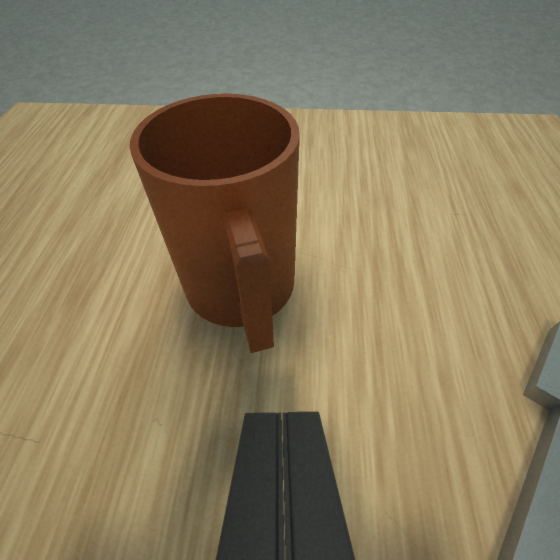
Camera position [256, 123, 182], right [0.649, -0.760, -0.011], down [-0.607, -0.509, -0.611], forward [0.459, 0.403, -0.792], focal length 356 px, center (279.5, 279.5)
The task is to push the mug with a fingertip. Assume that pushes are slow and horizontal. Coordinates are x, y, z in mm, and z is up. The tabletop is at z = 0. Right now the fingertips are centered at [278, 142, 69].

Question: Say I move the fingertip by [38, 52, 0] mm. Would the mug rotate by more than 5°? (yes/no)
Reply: no
